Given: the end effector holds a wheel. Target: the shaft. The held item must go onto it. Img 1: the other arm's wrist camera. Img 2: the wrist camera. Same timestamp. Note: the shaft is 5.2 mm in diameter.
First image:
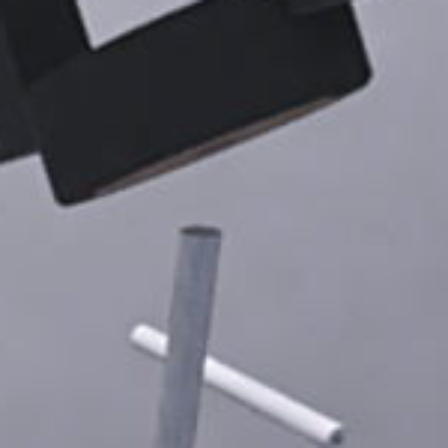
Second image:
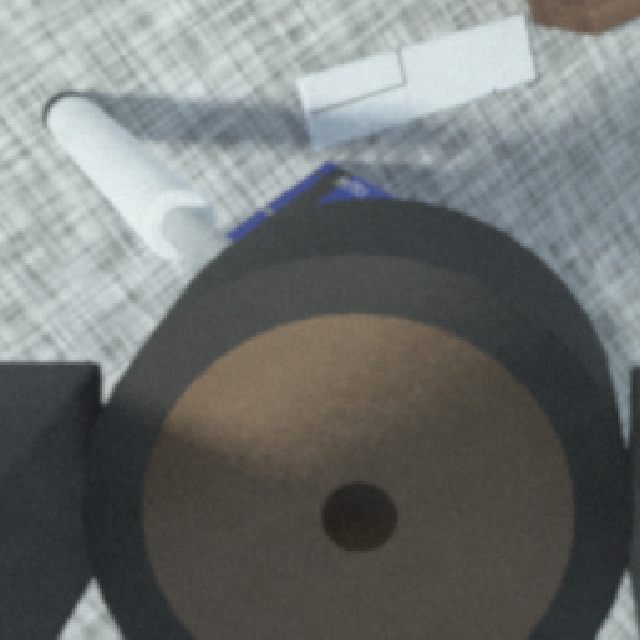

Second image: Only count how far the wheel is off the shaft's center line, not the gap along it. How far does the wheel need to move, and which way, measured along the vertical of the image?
1.2 mm toward the top

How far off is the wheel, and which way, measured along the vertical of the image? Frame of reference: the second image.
1.2 mm toward the bottom

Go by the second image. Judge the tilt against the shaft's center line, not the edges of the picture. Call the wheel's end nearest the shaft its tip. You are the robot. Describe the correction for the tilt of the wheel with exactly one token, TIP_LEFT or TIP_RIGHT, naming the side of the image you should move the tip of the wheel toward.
TIP_LEFT

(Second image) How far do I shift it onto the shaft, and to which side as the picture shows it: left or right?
0.8 mm to the left

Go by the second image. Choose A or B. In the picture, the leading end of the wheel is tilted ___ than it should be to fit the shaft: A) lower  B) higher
B
